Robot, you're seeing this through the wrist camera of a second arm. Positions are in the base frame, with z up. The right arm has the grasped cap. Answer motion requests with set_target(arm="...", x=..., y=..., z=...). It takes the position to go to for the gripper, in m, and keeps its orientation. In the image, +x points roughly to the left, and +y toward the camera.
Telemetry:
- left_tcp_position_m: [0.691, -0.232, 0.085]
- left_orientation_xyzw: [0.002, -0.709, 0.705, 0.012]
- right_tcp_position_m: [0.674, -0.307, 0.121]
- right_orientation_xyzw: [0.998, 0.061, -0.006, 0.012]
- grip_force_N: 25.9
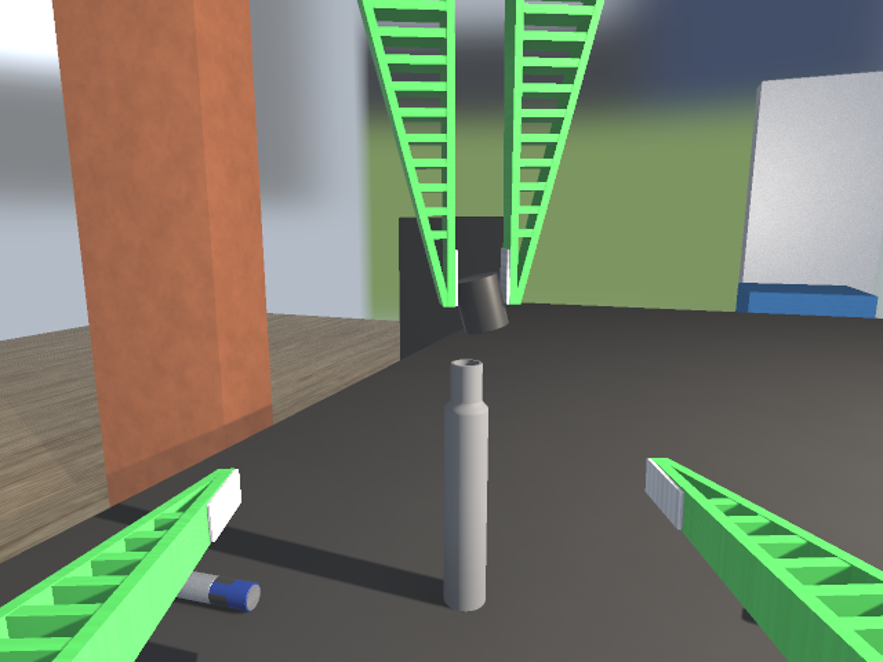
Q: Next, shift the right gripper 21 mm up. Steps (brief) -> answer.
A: Now at [0.674, -0.307, 0.121]
Move by [0.000, 0.000, 0.021]
x: 0.674 + 0.000 = 0.674
y: -0.307 + 0.000 = -0.307
z: 0.121 + 0.021 = 0.142
=> set_target(arm="right", x=0.674, y=-0.307, z=0.142)
